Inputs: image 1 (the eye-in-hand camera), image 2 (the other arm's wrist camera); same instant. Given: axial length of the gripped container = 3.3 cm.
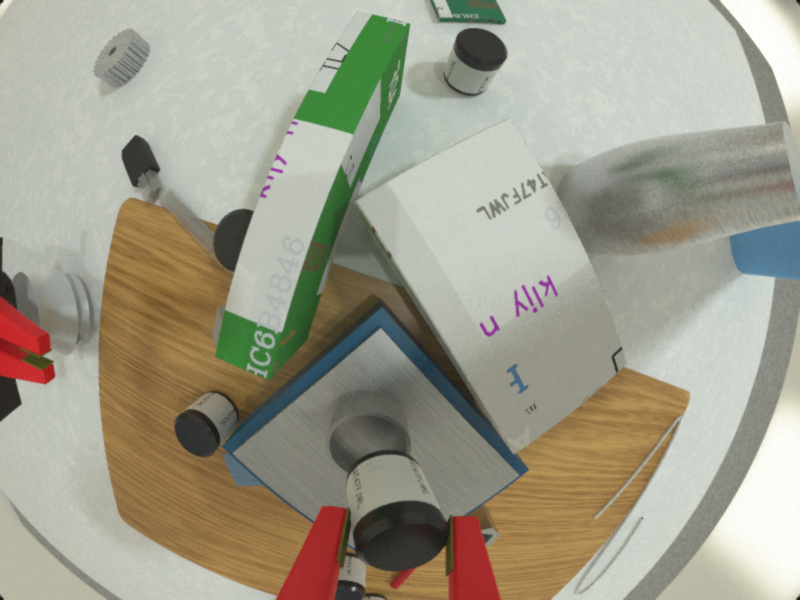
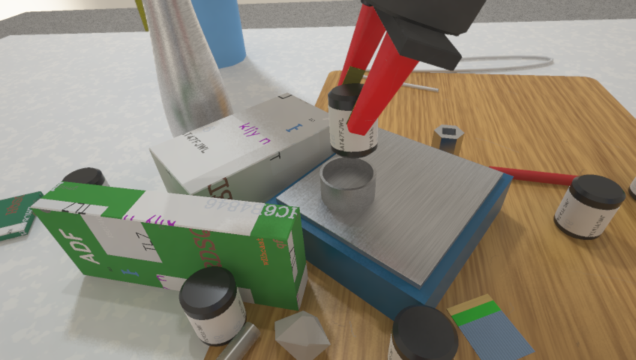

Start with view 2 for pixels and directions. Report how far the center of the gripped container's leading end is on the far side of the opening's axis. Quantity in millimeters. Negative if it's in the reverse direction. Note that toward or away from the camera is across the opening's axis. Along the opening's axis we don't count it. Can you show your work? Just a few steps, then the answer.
View 2: leading end at [354, 149], opening at [347, 171]
View 1: leading end at [383, 476], opening at [368, 448]
Let g be the gap along the axis, d the offset away from view 2's camera, and s the offset to the right in view 2
s ≈ 3.3 mm
In view 2 it looks 12.2 mm out along the axis: 0.79 g + 0.61 d - 0.01 s = 12.2
In view 1 it looks 5.5 mm across the axis (right is positive): 0.99 d - 0.14 s = 5.5
Solving: g = 10.8 mm, d = 6.0 mm
Answer: 6.0
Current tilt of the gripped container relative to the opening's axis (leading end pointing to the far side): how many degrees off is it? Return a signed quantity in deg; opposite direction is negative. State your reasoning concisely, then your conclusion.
Leading end at [354, 149]
30 mm back along its center line: [352, 95]
If it were straight, that would be at [354, 98]
The difference has a component of 3.8 px to the far side
At about 0.9 px/mm, that's 3.8 / 0.9 = 4.2 mm
Its tail end leans asin(4.2 / 30) = 8° that way, so its leading end points to the near side
Answer: -8
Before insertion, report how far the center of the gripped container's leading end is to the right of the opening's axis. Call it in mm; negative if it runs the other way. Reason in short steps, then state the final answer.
Leading end at [354, 149], opening at [347, 171]
Gap along the axis ≈ 10.8 mm
Pushed straight in, it lands at [353, 165]
Its miss has a component of 5.9 px right
Scale that way ≈ 1.8 px/mm
Offset = 5.9 / 1.8 = 3.3 mm
Answer: 3.3
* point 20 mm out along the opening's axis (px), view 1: [366, 483]
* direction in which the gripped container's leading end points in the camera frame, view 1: [-0.21, -0.11, 0.97]
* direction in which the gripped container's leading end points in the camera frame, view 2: [0.07, 0.86, 0.51]
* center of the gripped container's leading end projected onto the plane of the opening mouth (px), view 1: [382, 458]
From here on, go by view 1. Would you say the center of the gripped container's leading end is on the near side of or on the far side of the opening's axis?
far side
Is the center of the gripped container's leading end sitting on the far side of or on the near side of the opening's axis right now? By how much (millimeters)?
4.3 mm to the far side
